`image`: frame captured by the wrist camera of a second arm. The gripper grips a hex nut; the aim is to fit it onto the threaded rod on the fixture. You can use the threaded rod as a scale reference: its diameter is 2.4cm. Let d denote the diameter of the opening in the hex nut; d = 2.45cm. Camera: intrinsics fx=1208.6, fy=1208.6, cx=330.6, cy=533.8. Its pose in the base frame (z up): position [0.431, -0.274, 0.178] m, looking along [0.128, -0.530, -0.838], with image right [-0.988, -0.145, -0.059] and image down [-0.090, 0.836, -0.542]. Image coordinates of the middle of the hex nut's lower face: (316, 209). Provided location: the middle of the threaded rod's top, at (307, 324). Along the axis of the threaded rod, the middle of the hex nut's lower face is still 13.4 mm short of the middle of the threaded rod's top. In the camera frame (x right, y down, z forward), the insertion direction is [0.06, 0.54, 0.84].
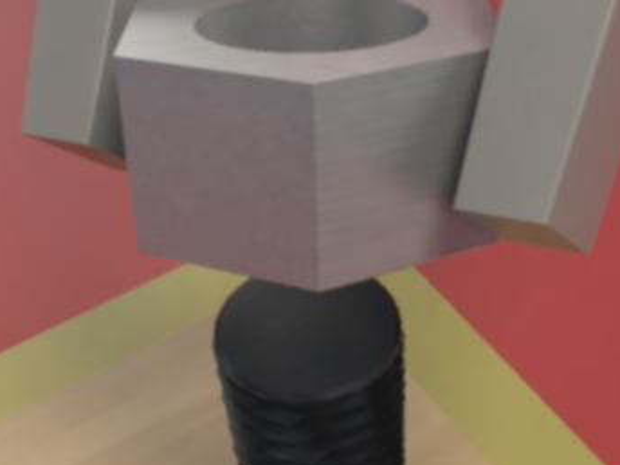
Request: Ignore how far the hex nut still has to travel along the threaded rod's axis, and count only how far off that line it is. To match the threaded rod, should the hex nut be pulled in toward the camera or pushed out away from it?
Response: Pulled in
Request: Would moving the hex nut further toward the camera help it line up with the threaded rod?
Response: Yes
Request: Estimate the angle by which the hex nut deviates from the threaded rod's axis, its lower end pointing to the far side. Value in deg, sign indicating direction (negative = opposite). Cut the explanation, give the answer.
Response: -21
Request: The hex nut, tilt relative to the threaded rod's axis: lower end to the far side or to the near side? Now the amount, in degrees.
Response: near side, 21°
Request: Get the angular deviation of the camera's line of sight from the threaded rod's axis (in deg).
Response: 43°
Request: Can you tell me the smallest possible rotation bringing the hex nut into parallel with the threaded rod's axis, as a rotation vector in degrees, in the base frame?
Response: [-21, -1, 0]
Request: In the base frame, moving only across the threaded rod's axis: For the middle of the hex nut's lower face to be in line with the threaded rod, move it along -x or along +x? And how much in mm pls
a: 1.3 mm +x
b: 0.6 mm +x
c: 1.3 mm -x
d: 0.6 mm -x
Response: a
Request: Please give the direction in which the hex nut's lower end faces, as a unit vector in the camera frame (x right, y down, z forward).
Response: [0.02, 0.80, 0.59]
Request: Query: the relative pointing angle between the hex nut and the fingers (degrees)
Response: 30°
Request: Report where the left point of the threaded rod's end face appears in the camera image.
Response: (218, 333)
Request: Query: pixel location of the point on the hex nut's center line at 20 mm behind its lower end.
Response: (311, 25)
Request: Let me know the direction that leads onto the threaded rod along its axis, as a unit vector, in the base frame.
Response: [0.00, 0.00, -1.00]
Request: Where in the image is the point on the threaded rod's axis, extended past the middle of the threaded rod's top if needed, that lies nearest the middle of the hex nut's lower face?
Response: (298, 242)
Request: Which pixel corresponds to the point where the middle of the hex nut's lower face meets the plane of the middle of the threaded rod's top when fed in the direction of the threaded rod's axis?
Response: (324, 293)
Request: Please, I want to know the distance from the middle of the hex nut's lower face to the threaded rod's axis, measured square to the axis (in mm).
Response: 5.5 mm
